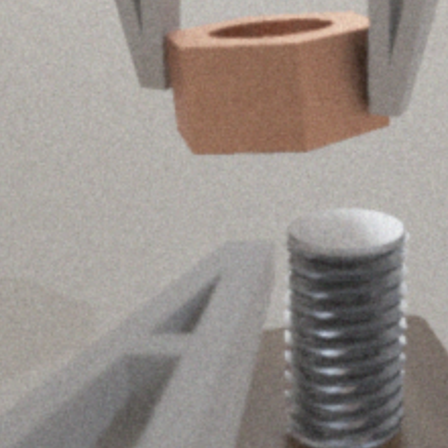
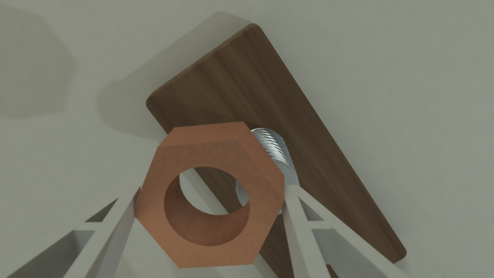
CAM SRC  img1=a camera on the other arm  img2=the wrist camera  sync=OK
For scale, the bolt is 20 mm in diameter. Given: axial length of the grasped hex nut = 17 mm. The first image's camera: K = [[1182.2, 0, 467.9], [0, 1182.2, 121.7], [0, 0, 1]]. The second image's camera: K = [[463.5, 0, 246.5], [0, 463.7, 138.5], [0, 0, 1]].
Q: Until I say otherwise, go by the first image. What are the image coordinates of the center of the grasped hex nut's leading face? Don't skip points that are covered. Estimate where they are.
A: [282, 129]
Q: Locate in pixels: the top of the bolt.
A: [346, 227]
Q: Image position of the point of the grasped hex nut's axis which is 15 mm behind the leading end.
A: [272, 40]
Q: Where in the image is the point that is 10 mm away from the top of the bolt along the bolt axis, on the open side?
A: [347, 167]
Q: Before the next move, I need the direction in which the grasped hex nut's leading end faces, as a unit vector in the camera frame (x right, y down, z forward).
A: [0.07, 0.97, 0.23]
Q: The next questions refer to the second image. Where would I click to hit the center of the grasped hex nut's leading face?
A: [216, 180]
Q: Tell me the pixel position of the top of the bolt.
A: [267, 189]
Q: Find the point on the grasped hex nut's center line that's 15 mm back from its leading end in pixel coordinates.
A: [207, 203]
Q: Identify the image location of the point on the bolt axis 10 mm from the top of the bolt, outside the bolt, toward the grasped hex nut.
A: [270, 203]
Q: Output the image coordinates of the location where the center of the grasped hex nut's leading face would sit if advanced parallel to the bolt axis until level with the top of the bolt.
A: [218, 164]
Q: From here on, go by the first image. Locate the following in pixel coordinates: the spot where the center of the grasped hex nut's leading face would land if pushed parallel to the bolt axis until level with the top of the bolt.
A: [282, 200]
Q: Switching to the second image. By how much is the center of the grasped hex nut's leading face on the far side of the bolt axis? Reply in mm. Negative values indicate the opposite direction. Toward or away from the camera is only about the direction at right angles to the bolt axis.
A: -9.0
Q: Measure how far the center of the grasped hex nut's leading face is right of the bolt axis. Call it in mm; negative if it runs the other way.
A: -14.4
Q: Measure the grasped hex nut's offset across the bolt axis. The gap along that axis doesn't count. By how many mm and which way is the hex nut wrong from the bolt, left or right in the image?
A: 14.4 mm left
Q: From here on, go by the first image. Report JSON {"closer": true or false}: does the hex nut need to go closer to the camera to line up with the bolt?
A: {"closer": true}
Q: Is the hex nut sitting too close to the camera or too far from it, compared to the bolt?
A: Too far
